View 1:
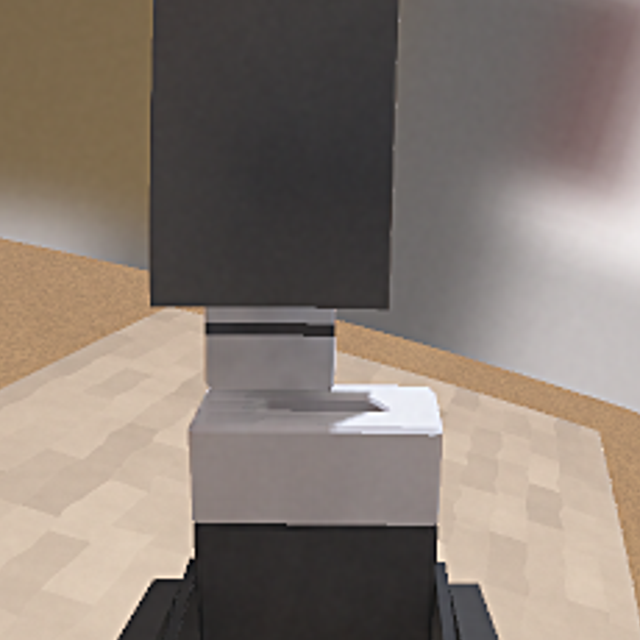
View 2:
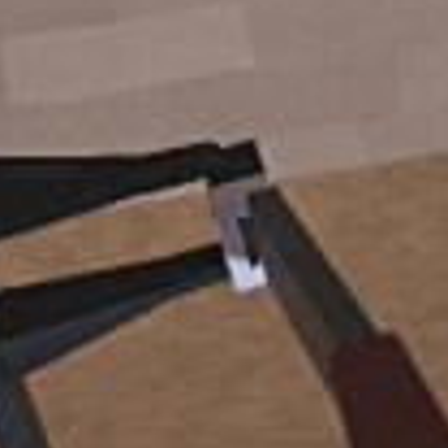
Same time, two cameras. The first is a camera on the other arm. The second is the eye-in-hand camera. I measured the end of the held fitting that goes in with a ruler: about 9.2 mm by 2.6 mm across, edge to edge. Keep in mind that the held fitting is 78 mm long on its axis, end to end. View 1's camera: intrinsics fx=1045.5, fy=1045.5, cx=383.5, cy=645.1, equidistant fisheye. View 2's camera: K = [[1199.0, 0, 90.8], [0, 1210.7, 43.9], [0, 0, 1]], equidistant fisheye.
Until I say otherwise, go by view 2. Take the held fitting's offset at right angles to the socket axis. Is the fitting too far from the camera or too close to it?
Too close to the camera, by 3 mm.

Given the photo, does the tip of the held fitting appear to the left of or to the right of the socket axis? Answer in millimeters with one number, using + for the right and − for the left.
2

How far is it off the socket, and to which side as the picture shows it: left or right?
2 mm to the right

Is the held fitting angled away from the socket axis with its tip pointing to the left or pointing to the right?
Left

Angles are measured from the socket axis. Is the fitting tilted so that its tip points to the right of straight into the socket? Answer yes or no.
no

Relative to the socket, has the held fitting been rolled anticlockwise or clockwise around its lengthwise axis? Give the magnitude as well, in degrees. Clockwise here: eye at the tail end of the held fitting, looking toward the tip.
1 degree clockwise
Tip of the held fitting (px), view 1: [271, 386]
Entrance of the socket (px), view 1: [317, 403]
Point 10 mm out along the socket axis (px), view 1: [318, 261]
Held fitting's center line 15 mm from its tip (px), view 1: [273, 177]
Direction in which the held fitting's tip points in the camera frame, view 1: [-0.03, 0.92, 0.39]
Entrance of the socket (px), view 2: [253, 241]
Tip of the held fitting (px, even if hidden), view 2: [262, 221]
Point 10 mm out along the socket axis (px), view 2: [259, 268]
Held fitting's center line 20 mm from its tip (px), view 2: [294, 271]
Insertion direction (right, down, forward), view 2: [0.02, -0.28, 0.96]
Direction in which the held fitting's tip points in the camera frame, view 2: [-0.11, -0.24, 0.96]
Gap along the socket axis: 1 mm
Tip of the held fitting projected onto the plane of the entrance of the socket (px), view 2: [262, 219]
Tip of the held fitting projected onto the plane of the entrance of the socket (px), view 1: [271, 393]
